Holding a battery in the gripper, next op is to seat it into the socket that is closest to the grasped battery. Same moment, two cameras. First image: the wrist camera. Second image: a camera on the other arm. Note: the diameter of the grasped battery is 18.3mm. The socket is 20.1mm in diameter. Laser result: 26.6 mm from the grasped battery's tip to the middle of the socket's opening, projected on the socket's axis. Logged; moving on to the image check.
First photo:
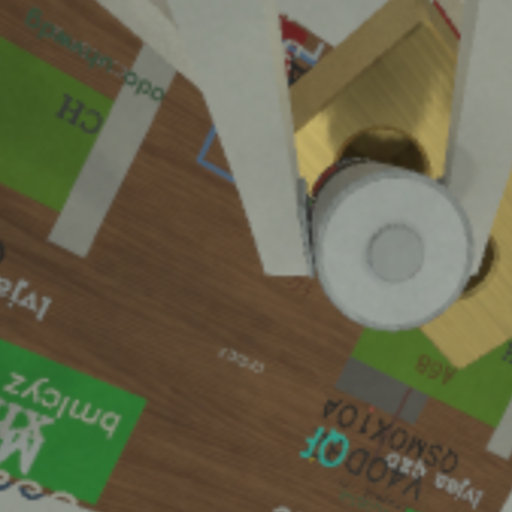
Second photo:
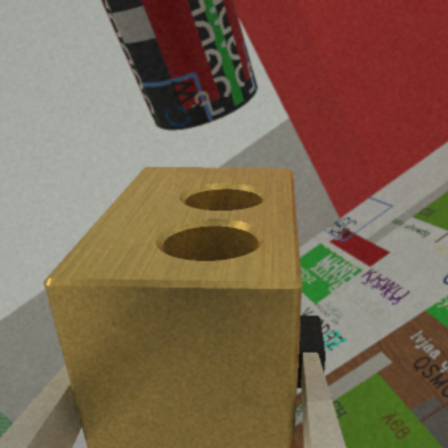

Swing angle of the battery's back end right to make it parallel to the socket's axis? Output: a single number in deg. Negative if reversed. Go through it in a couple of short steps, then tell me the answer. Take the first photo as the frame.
Leading end at (355, 206)
50 mm back along its center line: (381, 237)
If it were straight, that would be at (350, 351)
The difference has a component of 31.5 px right
At about 7.33 px/mm, that's 31.5 / 7.33 = 4.3 mm
Its back end leans asin(4.3 / 50) = 5° that way, so its leading end points left
Final answer: -5

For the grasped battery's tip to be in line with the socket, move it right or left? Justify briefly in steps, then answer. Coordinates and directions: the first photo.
Leading end at (355, 206), socket at (381, 175)
Gap along the axis ≈ 26.6 mm
Pushed straight in, it lands at (357, 157)
Its miss has a component of 23.6 px left
Scale that way ≈ 4.45 px/mm
Offset = 23.6 / 4.45 = 5.3 mm
Final answer: right

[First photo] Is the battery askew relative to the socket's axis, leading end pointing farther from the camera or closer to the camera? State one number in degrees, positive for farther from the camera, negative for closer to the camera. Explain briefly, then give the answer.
If it were straight, the battery would be seen about 24° from end-on
It's seen about 6° from end-on
Its back end leans 24 - 6 = 18° closer to the camera, so its leading end points farther from the camera
Final answer: 18

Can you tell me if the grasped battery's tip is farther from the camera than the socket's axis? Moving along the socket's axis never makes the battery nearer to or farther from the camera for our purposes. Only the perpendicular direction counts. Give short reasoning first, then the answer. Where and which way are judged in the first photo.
The first photo: leading end at (355, 206), socket at (381, 175)
The second photo: leading end at (206, 105), socket at (210, 237)
Let g be the gap along the axis, d the offset away from the first photo's camera, and s the offset to the right in the first photo
s ≈ -5.3 mm
In the first photo it looks 5.7 mm out along the axis: 0.36 g + 0.93 d + 0.04 s = 5.7
In the second photo it looks 22.0 mm out along the axis: 0.92 g + 0.26 d + 0.28 s = 22.0
Solving: g = 26.6 mm, d = -4.0 mm
Final answer: no

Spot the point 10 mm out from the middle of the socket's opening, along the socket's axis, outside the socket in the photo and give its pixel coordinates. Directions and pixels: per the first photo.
(381, 192)

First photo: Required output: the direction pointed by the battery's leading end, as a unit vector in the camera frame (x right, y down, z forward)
[-0.09, -0.29, 0.95]

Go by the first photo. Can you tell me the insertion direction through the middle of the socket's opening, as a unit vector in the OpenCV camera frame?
[-0.01, -0.59, 0.81]

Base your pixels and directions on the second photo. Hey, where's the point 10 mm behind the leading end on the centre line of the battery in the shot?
(183, 42)

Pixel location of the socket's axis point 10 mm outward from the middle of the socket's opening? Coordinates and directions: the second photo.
(207, 190)

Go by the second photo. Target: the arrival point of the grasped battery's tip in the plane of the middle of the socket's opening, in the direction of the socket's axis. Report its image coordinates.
(214, 250)
